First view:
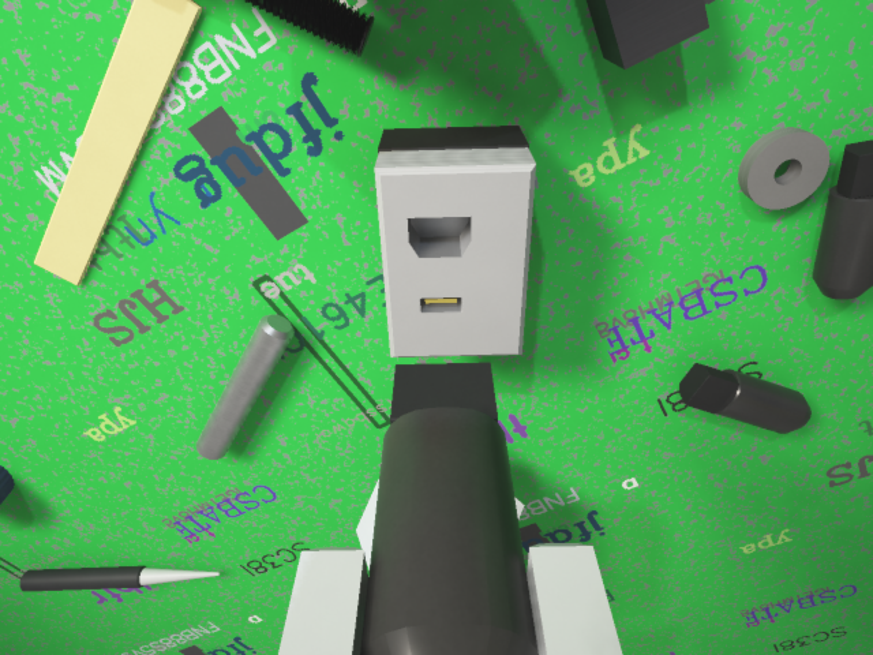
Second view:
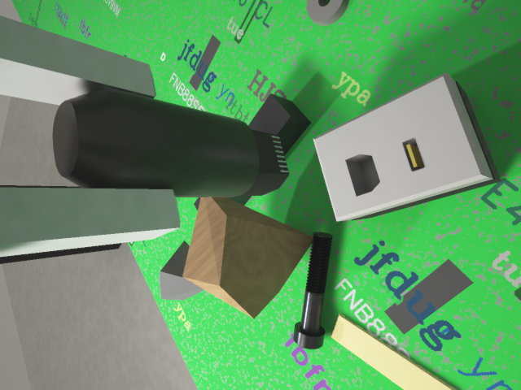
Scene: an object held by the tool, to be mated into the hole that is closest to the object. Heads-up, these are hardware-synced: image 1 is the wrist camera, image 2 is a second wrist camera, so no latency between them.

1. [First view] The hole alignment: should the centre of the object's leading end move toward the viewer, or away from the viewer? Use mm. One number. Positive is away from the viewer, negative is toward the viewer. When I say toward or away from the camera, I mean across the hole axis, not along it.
0
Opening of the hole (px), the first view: (439, 237)
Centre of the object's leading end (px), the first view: (443, 387)
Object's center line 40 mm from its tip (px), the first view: (447, 600)
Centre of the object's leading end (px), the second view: (269, 162)
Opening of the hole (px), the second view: (363, 173)
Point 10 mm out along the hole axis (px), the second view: (353, 172)
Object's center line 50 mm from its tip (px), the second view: (86, 141)
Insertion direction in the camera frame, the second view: [0.65, 0.00, 0.76]
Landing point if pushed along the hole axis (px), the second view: (363, 173)
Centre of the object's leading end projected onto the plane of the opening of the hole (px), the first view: (440, 238)
